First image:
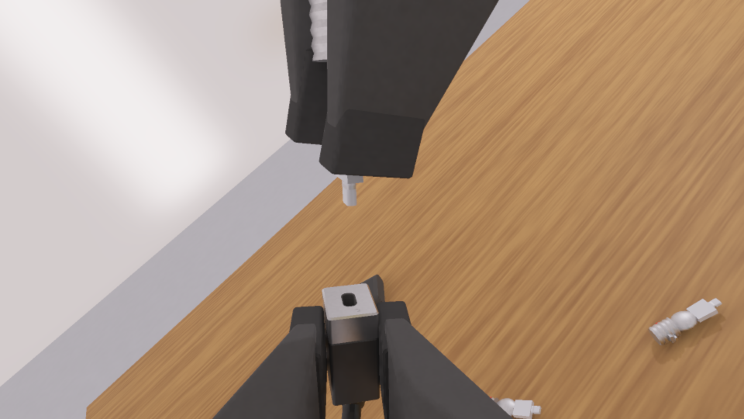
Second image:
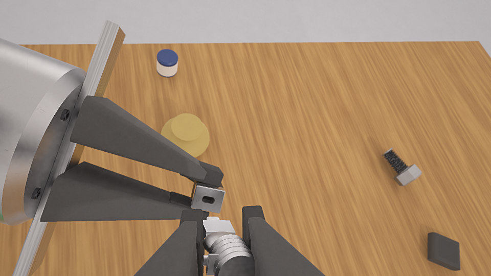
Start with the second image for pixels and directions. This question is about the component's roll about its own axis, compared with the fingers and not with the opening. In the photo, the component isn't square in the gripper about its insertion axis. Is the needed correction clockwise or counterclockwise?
Counterclockwise
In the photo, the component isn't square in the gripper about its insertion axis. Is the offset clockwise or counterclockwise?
Clockwise
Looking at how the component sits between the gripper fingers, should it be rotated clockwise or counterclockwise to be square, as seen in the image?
Counterclockwise
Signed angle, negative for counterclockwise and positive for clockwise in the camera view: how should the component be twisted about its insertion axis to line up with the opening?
7°
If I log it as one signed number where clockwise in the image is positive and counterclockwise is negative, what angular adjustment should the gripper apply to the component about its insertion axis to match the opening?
7°
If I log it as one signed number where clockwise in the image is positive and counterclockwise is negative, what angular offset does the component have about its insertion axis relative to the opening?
-7°
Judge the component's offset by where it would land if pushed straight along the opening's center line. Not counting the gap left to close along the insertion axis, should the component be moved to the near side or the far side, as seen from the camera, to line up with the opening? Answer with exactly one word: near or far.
near
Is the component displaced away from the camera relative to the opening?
Yes
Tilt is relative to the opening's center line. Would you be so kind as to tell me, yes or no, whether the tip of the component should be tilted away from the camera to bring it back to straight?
Yes
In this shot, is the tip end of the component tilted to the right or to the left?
It's tilted to the left.
